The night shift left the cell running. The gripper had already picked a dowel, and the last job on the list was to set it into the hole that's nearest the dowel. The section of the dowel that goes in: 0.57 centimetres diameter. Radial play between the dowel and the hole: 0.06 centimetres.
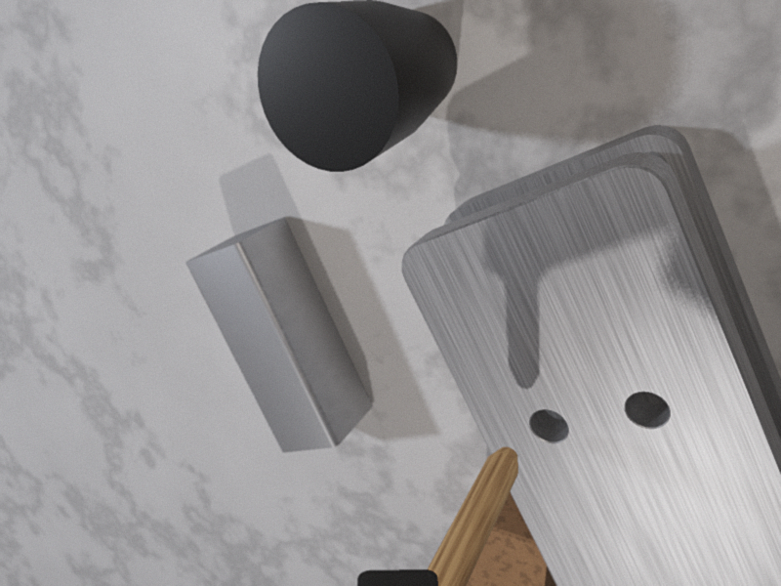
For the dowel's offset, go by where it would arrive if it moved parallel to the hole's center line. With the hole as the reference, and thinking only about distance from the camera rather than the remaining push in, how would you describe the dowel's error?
Further from the camera than the target

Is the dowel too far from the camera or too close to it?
Too far from the camera, by 1 mm.

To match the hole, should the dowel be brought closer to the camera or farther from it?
Closer

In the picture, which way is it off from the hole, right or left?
left
